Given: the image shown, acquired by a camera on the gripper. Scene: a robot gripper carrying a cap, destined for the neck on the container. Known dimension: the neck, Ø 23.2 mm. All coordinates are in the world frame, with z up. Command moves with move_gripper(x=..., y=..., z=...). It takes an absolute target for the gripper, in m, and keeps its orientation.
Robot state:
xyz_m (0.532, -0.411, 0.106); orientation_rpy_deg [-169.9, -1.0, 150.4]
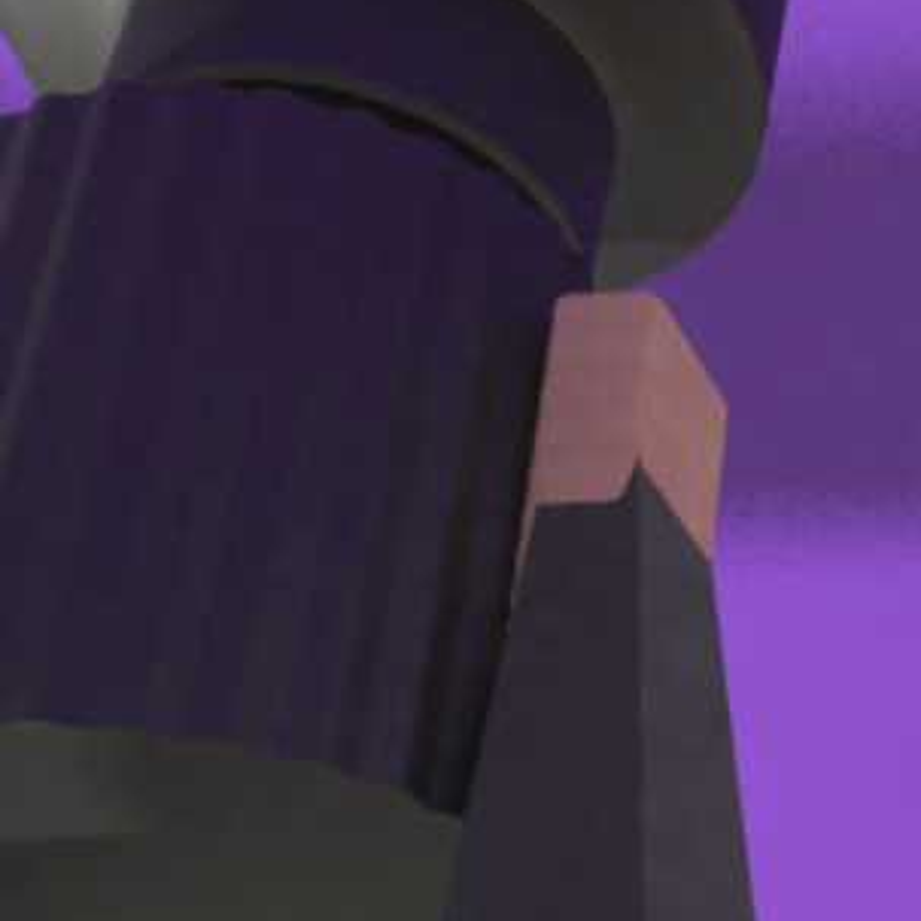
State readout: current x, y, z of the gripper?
(0.532, -0.411, 0.106)
